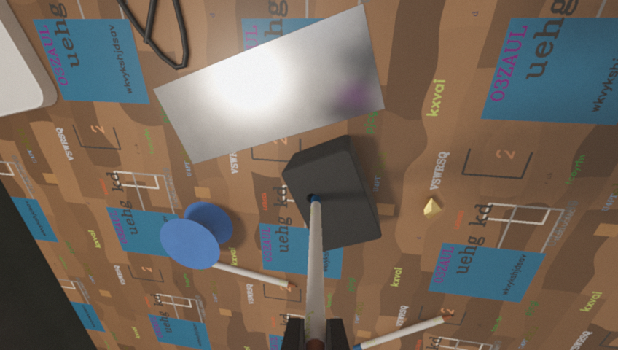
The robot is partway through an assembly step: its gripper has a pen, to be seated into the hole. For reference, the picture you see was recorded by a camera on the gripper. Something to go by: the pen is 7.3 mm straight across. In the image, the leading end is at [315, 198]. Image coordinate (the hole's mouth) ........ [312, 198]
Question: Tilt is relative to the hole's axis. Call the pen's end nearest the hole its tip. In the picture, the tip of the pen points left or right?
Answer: left
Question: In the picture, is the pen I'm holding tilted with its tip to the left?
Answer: Yes
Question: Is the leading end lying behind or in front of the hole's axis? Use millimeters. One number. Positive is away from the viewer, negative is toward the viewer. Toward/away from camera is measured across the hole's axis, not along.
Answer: -2.4
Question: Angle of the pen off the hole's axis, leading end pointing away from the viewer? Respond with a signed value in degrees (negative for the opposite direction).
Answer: 9.8
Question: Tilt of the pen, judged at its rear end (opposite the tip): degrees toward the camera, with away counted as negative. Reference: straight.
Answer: 9.8°
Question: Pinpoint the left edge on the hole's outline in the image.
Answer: [306, 197]
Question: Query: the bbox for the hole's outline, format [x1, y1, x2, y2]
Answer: [306, 193, 317, 203]
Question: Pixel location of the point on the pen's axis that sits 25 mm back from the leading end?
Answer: [315, 211]
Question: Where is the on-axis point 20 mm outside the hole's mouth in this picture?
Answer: [308, 211]
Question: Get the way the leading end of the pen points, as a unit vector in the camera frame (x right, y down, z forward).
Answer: [0.02, -0.29, 0.96]
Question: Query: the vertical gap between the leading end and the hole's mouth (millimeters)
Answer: 2.5
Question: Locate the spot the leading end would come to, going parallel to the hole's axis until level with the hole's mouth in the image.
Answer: [316, 197]
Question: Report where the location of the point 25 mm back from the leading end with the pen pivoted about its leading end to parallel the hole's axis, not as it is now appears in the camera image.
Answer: [311, 215]
